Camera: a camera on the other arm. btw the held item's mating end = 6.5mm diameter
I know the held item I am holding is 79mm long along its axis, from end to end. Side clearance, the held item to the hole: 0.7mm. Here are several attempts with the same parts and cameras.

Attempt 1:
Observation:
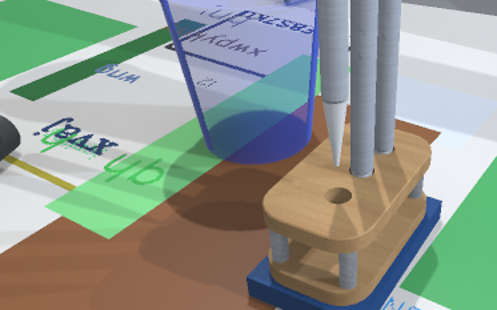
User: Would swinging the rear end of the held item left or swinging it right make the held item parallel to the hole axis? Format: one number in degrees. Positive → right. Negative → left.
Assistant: 0
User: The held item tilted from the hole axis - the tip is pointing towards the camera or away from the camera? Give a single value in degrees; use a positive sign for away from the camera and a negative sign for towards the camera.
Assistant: -1
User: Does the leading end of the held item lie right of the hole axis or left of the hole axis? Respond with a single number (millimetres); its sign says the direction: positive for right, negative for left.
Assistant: -0.3

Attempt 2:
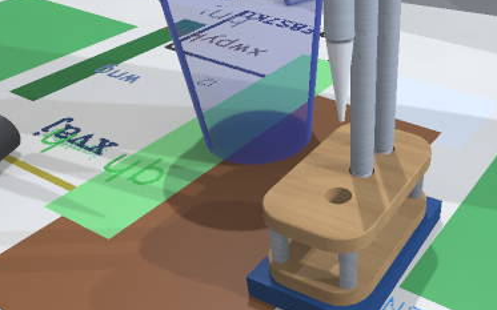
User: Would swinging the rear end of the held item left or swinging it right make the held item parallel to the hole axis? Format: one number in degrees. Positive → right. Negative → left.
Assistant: 1
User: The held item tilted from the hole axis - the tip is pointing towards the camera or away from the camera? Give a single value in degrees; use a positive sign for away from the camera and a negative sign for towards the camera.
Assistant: -6
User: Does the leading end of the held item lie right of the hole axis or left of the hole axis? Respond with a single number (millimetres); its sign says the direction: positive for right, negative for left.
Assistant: 1.2

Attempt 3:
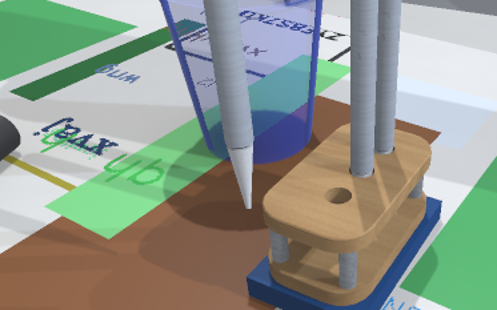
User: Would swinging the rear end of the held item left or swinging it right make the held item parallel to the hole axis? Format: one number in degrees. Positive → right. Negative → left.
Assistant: 0
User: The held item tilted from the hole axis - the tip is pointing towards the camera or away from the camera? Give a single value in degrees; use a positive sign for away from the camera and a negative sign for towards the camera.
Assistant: 0
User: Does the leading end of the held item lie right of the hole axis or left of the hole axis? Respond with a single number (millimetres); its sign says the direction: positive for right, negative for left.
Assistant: -24.8

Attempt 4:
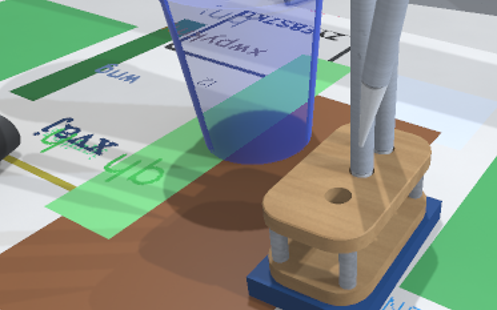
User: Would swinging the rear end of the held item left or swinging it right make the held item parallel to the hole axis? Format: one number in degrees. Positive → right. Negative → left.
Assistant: -9
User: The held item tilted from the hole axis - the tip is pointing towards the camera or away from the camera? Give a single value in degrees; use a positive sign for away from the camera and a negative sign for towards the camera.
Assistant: 7
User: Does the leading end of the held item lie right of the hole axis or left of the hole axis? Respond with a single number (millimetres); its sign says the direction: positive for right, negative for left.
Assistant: 6.3

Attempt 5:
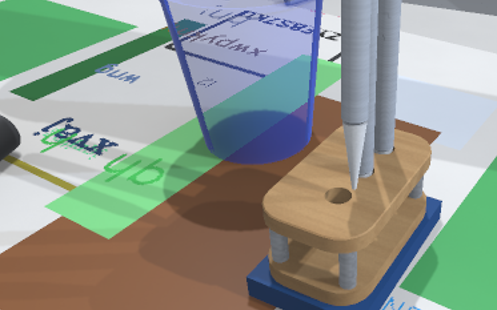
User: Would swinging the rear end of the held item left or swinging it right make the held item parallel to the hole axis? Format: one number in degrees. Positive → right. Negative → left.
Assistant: 0
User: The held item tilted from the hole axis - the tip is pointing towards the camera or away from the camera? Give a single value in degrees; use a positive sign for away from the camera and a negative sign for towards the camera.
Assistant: -6
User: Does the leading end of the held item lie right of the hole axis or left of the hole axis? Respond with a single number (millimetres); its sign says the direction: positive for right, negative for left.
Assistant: 4.5

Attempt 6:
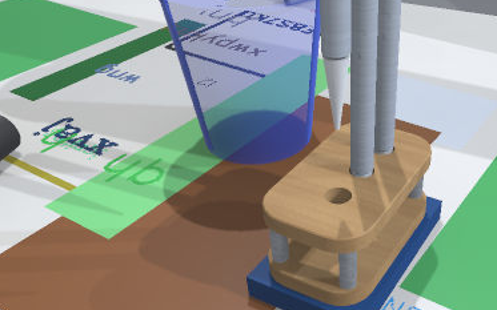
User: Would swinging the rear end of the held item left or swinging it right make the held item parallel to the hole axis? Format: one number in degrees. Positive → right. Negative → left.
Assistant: 0
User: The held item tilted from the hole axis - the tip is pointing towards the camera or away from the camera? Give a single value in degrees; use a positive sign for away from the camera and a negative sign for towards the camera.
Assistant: 0
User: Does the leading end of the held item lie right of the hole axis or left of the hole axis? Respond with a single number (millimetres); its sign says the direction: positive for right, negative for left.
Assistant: 0.0
